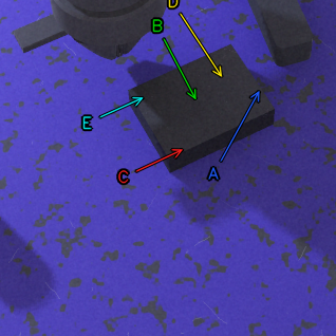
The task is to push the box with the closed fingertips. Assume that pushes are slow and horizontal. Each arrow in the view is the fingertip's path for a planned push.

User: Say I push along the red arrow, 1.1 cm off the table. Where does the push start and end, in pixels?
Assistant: From (136, 171) to (181, 150)

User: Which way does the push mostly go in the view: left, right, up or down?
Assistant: right

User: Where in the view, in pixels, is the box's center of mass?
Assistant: (201, 107)

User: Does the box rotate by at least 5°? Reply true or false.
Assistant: true
